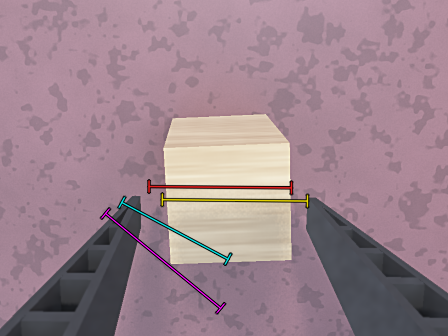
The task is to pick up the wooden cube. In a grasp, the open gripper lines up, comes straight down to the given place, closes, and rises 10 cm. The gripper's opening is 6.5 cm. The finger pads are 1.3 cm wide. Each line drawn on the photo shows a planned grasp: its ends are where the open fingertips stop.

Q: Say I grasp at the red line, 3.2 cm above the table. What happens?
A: It's held firmly, and lifts cleanly.
